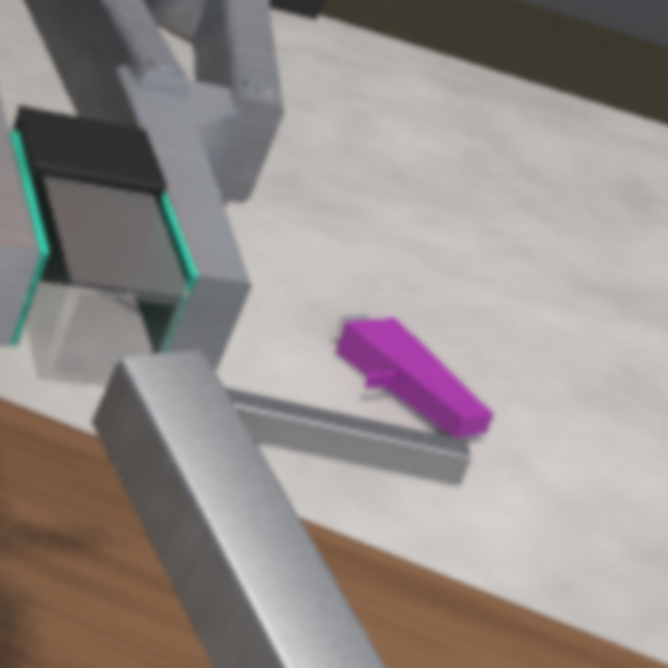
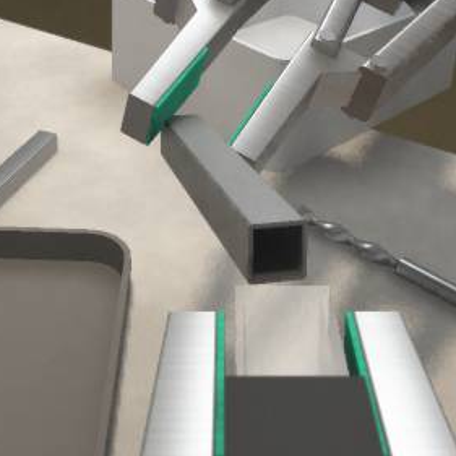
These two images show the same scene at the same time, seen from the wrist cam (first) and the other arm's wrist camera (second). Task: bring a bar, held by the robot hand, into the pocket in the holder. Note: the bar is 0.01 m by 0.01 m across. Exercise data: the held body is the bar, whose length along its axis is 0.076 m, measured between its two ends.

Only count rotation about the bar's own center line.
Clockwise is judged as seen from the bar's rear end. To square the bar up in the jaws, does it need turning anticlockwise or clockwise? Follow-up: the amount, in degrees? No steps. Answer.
27 degrees anticlockwise

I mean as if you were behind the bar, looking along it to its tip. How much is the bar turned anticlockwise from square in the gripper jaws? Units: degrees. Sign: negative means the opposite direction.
-27

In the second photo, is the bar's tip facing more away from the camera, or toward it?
Toward

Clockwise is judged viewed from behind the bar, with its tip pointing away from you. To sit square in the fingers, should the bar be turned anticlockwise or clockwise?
Anticlockwise

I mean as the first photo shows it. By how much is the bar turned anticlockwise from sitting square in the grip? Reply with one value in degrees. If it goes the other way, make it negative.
-27

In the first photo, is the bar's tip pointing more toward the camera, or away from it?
Away
